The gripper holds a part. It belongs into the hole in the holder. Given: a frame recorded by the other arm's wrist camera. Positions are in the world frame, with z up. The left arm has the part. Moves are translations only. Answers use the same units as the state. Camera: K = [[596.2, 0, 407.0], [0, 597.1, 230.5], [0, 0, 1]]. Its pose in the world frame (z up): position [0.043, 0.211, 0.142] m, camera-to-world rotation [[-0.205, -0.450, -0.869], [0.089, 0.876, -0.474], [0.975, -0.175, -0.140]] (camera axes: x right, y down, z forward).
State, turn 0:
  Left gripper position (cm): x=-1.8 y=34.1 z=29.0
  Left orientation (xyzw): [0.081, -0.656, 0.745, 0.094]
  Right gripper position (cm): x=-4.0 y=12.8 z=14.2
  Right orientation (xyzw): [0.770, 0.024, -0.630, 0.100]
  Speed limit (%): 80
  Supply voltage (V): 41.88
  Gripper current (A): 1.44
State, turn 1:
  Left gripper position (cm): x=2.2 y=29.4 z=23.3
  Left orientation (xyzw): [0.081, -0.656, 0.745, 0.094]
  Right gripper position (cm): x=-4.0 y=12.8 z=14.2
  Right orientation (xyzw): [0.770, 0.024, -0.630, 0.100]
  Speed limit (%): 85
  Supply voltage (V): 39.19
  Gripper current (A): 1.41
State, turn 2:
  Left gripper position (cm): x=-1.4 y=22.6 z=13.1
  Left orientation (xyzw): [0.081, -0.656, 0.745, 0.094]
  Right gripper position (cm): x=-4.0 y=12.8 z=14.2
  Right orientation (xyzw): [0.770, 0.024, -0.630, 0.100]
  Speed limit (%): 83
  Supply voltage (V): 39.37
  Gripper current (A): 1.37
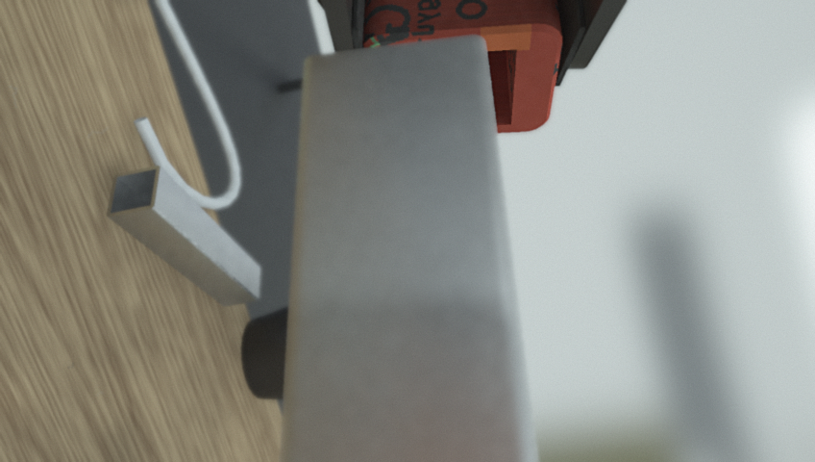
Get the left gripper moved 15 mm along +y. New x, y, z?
x=-1.4 y=24.1 z=13.1
